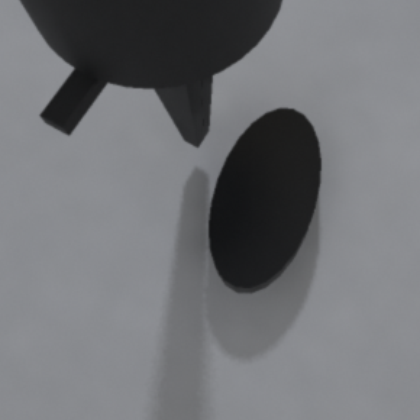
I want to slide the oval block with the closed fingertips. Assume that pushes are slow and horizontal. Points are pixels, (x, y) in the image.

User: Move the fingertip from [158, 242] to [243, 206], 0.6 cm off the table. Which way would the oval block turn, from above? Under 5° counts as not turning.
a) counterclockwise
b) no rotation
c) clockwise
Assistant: b
